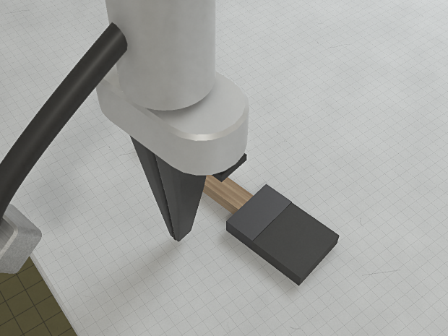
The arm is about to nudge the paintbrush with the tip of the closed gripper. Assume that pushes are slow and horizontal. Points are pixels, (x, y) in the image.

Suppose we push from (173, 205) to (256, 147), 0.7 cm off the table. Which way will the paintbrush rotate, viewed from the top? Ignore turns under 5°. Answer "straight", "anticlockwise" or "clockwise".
clockwise
